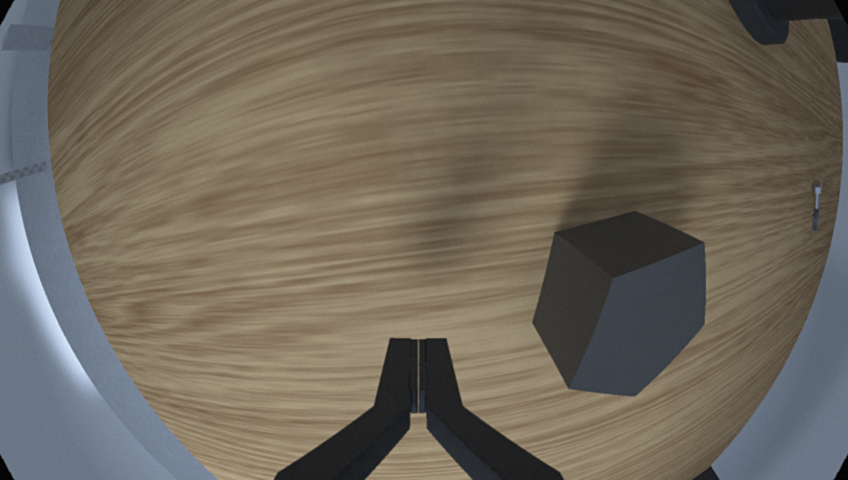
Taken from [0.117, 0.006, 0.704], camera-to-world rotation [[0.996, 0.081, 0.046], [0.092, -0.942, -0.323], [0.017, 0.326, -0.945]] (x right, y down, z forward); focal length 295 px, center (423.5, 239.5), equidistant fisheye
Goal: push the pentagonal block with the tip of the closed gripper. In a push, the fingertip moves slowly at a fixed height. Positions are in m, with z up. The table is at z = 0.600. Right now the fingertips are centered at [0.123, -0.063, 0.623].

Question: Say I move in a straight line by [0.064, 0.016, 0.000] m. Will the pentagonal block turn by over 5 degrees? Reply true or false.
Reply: false

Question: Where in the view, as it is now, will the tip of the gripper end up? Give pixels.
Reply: [591, 316]

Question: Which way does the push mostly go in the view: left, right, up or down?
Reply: right

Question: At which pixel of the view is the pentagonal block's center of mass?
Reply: [623, 304]

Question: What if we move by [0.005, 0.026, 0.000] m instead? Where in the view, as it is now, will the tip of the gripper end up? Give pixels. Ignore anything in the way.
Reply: [441, 288]

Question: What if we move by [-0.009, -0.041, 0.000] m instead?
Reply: [390, 417]
